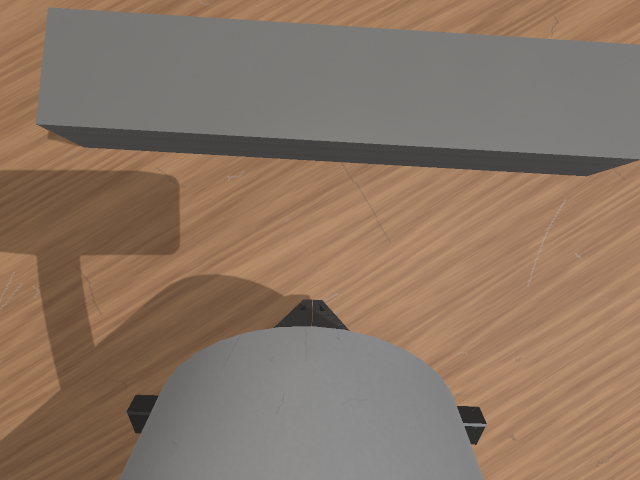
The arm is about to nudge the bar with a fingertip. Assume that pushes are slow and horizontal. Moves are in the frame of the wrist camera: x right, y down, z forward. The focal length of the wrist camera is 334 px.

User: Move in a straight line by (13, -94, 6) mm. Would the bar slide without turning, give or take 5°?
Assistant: Yes.
